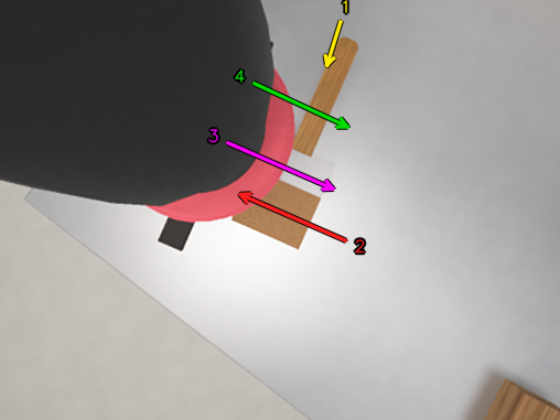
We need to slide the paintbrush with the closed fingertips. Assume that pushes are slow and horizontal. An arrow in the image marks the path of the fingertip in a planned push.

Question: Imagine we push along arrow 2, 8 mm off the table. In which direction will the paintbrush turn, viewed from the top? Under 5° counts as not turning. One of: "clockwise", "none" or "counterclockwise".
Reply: clockwise
